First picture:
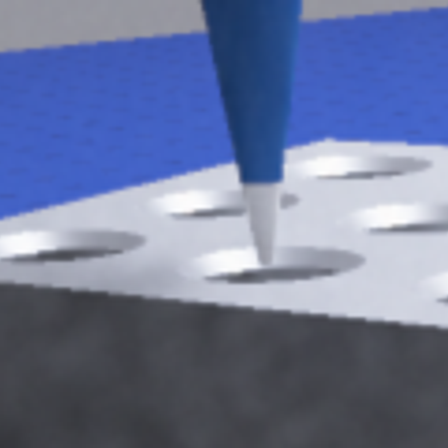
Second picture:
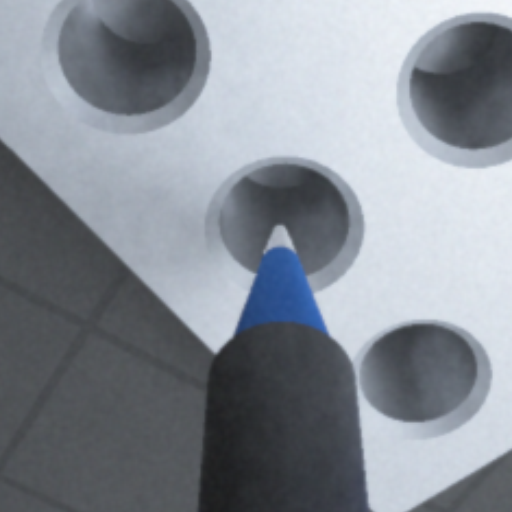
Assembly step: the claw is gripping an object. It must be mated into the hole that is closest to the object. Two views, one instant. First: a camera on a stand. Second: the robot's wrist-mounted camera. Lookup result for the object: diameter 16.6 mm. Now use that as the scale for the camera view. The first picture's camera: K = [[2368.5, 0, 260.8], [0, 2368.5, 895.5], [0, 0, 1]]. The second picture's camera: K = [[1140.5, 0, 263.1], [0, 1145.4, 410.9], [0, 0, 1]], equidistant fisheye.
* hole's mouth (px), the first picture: x=271, y=264
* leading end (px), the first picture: x=265, y=263
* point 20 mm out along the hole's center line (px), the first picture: x=263, y=86
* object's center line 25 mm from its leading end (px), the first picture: x=254, y=39
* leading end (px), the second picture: x=279, y=230
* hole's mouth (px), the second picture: x=284, y=229
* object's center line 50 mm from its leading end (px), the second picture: x=282, y=455
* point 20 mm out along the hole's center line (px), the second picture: x=287, y=303
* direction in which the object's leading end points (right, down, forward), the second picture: [0.01, -0.59, 0.81]
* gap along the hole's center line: 0.2 mm
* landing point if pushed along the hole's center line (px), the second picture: x=279, y=229
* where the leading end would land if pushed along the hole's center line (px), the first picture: x=265, y=264
